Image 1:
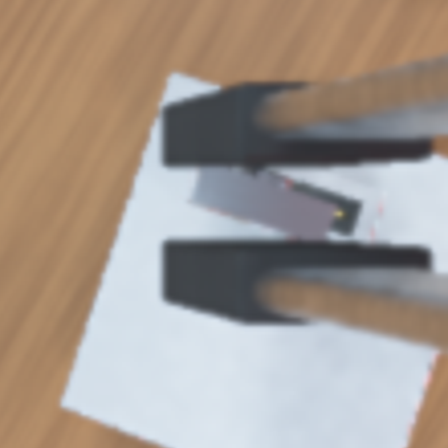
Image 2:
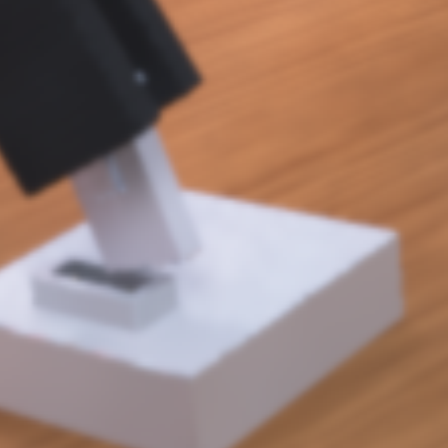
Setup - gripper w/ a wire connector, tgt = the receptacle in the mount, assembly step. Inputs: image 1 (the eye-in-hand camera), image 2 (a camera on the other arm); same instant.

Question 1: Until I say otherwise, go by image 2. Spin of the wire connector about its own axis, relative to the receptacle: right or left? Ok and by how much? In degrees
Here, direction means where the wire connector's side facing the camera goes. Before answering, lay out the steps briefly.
Across its tip, its midline runs from (145, 269) to (165, 255)
Matched to the receptacle, that would run from (145, 269) to (165, 255)
So it's rolled about 0°
So: 0°
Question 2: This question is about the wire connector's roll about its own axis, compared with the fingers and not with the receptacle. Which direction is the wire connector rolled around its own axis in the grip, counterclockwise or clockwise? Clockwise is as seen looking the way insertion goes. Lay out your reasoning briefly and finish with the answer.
Across its tip, its midline runs from (145, 269) to (165, 255)
Square in the fingers, that would run from (149, 268) to (161, 256)
So it's rolled about 19° clockwise
So: Clockwise
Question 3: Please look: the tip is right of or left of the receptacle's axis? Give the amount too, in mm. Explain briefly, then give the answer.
Tip at (155, 262), receptacle at (101, 275)
Gap along the axis ≈ 2.3 mm
Pushed straight in, it lands at (157, 277)
Its miss has a component of 55.5 px right
Scale that way ≈ 7.15 px/mm
Offset = 55.5 / 7.15 = 7.8 mm
So: 7.8 mm right
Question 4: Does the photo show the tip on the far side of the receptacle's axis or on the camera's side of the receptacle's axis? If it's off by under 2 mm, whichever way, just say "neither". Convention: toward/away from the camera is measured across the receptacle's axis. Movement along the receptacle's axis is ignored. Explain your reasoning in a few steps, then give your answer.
Tip at (155, 262), receptacle at (101, 275)
Gap along the axis ≈ 2.3 mm
Pushed straight in, it lands at (157, 277)
Its miss has a component of 9.4 px towards the camera
Scale that way ≈ 2.94 px/mm
Offset = 9.4 / 2.94 = 3.2 mm
So: Camera's side
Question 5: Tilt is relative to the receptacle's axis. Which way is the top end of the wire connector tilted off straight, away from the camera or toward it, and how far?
Away from the camera, 10 degrees
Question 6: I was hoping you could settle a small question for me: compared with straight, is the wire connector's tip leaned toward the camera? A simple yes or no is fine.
Yes
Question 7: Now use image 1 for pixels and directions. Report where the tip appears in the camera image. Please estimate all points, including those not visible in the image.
(237, 203)
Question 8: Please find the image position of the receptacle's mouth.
(302, 201)
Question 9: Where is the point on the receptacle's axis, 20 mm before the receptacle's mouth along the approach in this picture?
(279, 194)
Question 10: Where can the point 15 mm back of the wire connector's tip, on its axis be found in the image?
(252, 203)
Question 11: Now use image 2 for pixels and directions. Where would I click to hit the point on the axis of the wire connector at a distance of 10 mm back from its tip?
(128, 195)
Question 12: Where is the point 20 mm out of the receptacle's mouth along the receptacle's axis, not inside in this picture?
(83, 140)
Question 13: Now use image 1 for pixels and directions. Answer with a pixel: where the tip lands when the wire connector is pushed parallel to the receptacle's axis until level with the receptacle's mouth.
(240, 203)
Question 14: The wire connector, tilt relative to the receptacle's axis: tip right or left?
Left
